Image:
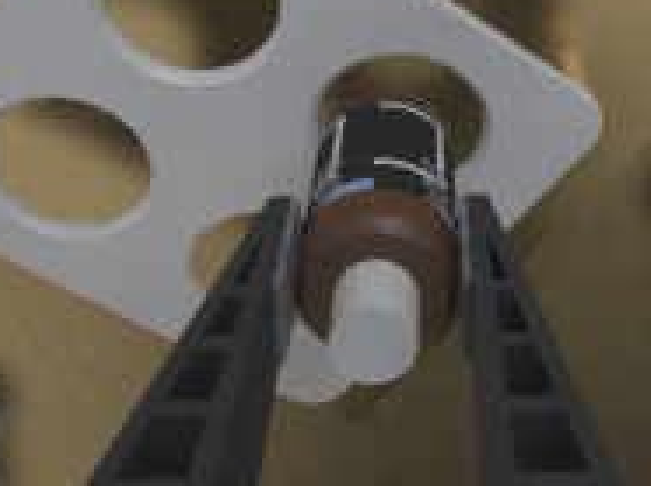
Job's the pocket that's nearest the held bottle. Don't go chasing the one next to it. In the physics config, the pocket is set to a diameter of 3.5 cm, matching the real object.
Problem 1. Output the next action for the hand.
Tilt the held bottle's tail end 9.9° away from the camera, pivoting on its leading end. Then guide it straight in.

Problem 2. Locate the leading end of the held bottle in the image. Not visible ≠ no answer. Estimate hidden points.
(386, 145)

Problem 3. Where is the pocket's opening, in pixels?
(400, 130)

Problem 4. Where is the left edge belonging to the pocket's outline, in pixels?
(315, 126)

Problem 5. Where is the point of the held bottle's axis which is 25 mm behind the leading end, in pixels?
(382, 210)

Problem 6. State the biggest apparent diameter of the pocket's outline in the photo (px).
169

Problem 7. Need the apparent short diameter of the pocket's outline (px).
136

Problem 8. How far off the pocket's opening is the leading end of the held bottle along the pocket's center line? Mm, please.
3.6 mm

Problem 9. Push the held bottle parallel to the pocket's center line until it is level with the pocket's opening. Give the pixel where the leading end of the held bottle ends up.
(387, 134)

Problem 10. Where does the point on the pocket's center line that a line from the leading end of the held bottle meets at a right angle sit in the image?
(399, 141)

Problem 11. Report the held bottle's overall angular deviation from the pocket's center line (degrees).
9.9
